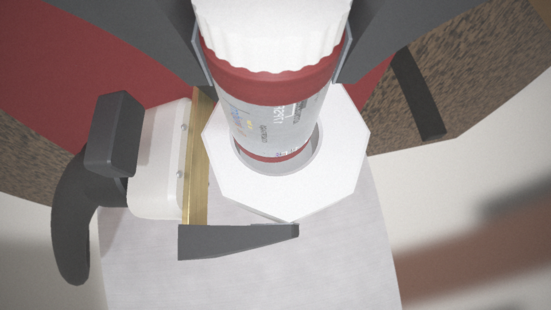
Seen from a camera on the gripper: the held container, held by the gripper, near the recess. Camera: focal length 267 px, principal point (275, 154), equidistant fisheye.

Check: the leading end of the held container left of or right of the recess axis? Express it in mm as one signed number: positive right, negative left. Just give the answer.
-2.3
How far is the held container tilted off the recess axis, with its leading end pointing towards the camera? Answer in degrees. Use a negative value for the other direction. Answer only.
0
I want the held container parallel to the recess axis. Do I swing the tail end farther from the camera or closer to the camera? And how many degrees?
0°
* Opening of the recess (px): (276, 130)
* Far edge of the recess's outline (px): (275, 92)
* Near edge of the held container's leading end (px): (271, 160)
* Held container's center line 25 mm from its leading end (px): (271, 101)
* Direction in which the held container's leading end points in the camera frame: [-0.01, 0.31, 0.95]
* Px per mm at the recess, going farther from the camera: 1.7
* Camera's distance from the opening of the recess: 14.8 cm
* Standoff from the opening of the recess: 8.7 mm
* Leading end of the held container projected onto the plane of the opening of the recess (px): (272, 131)
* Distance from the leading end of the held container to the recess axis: 2.4 mm
